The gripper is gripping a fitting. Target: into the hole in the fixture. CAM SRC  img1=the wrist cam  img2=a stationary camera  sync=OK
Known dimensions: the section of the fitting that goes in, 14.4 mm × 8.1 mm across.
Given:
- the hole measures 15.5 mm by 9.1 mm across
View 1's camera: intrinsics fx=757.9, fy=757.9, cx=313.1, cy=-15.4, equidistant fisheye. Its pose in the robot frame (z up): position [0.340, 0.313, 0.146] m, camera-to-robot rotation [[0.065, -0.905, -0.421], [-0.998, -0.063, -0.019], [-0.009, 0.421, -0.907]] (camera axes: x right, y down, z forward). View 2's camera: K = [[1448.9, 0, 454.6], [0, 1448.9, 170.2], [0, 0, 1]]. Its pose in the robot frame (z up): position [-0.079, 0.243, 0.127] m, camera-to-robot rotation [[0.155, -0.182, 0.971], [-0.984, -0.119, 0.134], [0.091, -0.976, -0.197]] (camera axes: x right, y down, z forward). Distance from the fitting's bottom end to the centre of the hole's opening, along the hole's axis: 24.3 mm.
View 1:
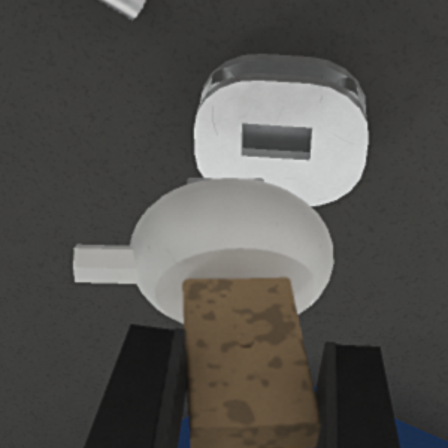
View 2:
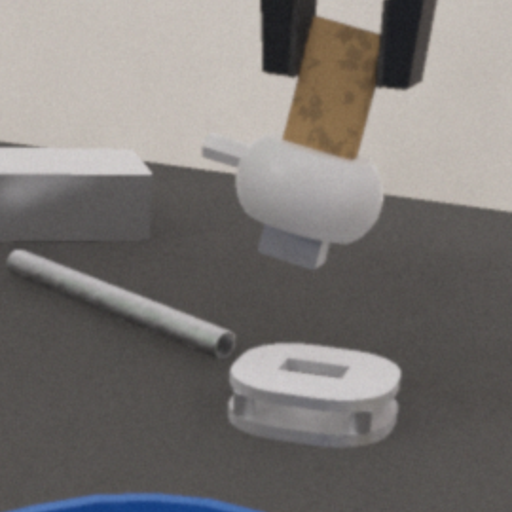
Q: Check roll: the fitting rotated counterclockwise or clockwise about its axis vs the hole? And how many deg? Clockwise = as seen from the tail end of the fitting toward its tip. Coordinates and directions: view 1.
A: clockwise, 2°

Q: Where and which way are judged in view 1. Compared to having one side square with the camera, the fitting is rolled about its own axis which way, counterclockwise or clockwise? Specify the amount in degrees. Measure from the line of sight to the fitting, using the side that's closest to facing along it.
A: clockwise, 7°

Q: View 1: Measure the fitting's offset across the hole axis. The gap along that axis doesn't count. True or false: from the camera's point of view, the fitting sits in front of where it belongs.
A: True

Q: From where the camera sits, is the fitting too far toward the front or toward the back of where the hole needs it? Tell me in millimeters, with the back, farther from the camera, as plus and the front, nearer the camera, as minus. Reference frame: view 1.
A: -4.2 mm

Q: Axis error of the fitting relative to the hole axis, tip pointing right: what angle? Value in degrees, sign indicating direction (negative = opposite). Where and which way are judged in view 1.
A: -9

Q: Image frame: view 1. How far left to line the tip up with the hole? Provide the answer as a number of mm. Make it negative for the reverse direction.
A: -9.2

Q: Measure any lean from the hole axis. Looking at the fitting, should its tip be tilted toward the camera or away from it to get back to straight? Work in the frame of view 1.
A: toward
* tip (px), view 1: (224, 194)
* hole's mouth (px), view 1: (276, 142)
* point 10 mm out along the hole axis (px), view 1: (273, 170)
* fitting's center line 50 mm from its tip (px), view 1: (250, 401)
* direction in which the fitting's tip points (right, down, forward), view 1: [-0.16, -0.36, 0.92]
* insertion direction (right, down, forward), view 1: [0.01, -0.42, 0.91]
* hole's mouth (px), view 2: (314, 368)
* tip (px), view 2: (290, 258)
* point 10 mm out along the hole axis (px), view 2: (317, 327)
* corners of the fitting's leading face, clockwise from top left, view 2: (258, 252), (268, 247), (322, 264), (313, 270)
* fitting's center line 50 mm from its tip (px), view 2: (344, 54)
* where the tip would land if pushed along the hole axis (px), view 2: (283, 356)
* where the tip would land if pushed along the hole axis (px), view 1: (236, 121)

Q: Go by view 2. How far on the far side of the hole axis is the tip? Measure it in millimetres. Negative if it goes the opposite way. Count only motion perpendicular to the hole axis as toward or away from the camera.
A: 6.8

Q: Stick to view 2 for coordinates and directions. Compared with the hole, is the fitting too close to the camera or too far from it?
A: Too far
